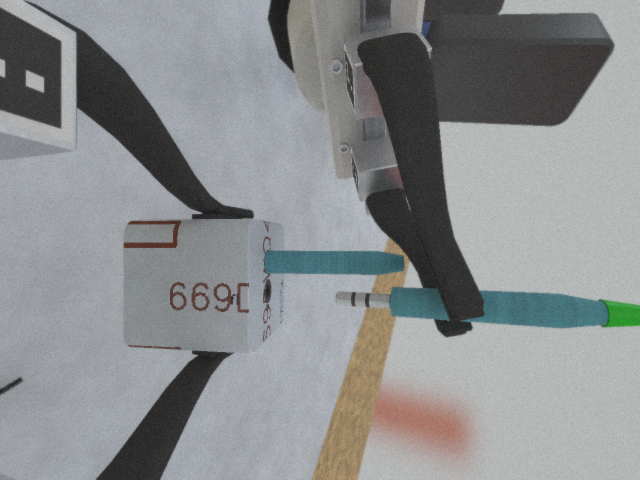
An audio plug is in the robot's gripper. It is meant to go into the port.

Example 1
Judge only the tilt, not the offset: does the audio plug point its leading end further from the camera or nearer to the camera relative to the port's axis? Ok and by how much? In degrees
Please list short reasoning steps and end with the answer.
If it were straight, the audio plug would be seen about 85° from end-on
It's seen about 74° from end-on
Its tail end leans 85 - 74 = 11° nearer to the camera, so its leading end points further from the camera
=> further, 11°

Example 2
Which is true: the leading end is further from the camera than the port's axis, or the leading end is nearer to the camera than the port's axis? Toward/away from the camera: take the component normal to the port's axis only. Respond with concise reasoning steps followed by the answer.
Leading end at (336, 298), port at (267, 291)
Gap along the axis ≈ 22.4 mm
Pushed straight in, it lands at (253, 296)
Its miss has a component of 14.5 px nearer to the camera
Scale that way ≈ 1.11 px/mm
Offset = 14.5 / 1.11 = 13.1 mm
=> nearer

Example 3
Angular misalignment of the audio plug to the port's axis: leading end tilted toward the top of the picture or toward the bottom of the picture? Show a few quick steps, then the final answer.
Leading end at (336, 298)
50 mm back along its center line: (573, 311)
If it were straight, that would be at (549, 303)
The difference has a component of 6.4 px toward the bottom of the picture
At about 4.7 px/mm, that's 6.4 / 4.7 = 1.4 mm
Its tail end leans asin(1.4 / 50) = 2° that way, so its leading end points toward the top of the picture
=> up
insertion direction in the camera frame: [-0.99, 0.00, 0.14]
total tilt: 12°
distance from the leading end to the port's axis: 13.1 mm
